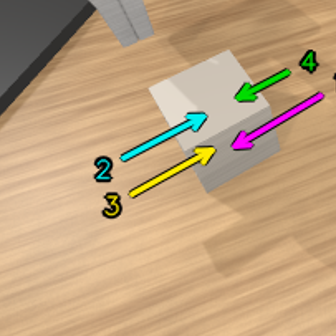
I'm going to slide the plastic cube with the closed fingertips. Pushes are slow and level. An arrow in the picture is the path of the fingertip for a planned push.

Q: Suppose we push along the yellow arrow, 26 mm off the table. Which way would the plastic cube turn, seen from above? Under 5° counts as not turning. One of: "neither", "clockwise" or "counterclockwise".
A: counterclockwise
